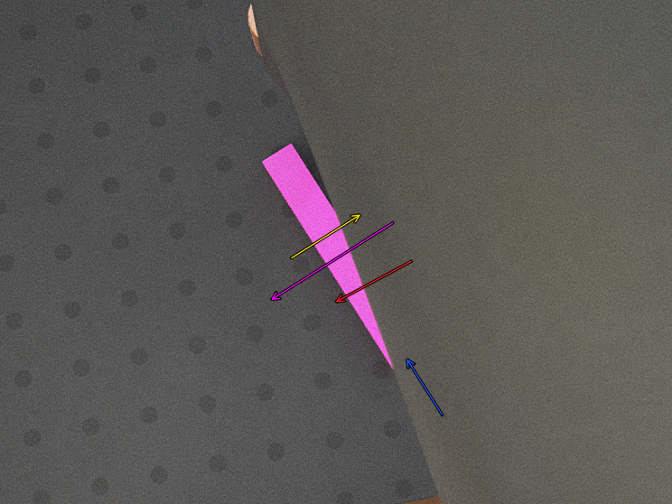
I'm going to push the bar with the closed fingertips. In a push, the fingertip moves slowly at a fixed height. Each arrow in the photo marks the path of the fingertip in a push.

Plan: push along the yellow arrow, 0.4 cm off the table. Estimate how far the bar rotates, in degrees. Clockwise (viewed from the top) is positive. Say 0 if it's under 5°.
28
